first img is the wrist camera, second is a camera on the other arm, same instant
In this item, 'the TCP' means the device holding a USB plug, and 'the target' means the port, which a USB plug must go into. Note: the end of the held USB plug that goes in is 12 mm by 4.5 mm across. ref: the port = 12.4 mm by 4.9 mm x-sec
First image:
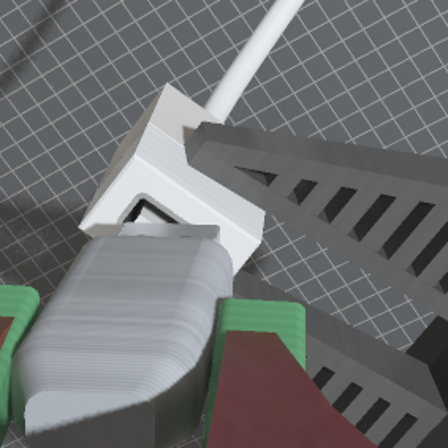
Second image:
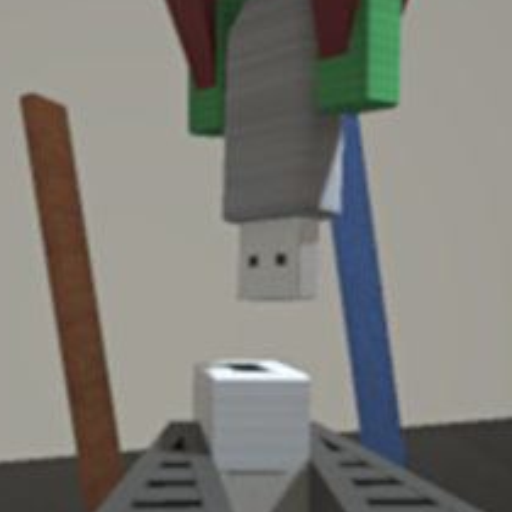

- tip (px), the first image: (172, 240)
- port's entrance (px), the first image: (169, 236)
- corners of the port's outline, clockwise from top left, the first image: (141, 196), (217, 248), (196, 275), (121, 223)
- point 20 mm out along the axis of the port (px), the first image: (147, 305)
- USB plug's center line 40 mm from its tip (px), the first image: (105, 391)
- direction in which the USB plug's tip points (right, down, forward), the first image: [0.05, -0.20, 0.98]
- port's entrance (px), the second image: (247, 368)
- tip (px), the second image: (275, 299)
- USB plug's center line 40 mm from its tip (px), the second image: (285, 34)
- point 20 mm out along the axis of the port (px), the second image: (249, 233)
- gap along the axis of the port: 10.2 mm
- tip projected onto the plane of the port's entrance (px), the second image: (274, 367)
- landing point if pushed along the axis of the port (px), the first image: (182, 208)
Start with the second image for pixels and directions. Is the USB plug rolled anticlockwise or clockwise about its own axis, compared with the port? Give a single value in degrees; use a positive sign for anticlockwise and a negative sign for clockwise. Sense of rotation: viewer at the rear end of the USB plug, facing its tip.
36
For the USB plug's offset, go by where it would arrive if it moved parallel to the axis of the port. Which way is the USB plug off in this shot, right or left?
It's off to the right.
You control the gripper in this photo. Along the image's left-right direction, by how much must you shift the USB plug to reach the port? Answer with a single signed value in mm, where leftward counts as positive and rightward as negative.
+4.0 mm
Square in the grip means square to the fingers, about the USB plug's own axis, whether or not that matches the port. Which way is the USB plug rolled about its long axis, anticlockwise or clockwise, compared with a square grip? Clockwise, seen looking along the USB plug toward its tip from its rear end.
anticlockwise
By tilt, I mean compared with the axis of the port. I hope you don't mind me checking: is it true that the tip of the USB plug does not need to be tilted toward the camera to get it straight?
Yes
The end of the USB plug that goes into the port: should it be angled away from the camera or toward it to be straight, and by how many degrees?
Away from the camera, 4°
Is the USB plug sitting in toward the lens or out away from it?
out
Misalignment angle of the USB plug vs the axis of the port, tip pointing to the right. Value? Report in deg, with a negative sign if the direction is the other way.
-1
